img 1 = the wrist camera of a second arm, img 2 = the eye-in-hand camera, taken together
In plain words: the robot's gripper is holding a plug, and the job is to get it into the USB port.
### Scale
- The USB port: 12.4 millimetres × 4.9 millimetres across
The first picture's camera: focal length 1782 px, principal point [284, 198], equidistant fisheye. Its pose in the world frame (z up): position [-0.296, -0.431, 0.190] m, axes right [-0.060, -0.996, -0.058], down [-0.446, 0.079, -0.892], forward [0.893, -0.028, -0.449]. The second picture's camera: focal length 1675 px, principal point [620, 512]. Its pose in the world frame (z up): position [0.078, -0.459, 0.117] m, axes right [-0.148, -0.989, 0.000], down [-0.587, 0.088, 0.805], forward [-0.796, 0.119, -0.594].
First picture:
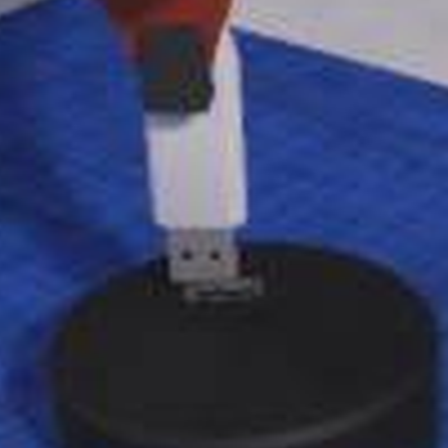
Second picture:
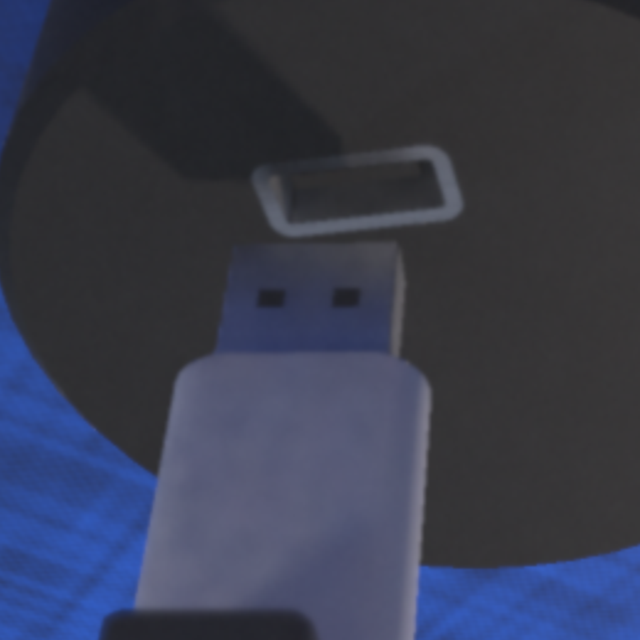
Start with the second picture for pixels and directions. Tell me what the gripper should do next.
Roll the plug 8° anticlockwise, as seen from its rear end. Shift the plug 0.002 m to the right and 0.003 m nearer to the camera. Then push it straight in.
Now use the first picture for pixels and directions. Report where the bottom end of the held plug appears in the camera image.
[204, 276]
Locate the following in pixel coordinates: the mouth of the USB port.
[222, 289]
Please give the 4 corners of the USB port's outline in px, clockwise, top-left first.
[189, 286], [254, 280], [255, 293], [189, 298]
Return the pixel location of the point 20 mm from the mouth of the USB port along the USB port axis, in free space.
[214, 195]
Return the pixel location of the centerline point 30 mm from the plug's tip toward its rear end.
[194, 129]
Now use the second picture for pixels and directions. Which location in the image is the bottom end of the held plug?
[320, 263]
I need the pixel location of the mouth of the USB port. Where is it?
[358, 191]
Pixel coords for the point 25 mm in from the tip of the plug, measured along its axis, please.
[285, 539]
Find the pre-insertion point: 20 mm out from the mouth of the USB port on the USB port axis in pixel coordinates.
[330, 398]
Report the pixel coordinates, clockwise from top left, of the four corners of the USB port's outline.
[267, 176], [432, 157], [447, 207], [287, 224]
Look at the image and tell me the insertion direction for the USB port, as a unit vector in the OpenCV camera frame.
[0.00, -0.80, 0.59]
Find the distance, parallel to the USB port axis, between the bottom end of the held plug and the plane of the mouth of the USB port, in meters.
0.005 m
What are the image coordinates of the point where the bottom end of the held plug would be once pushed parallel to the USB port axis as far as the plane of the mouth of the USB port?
[327, 219]
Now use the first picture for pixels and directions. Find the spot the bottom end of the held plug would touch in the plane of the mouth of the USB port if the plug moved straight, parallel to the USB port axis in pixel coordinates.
[206, 297]
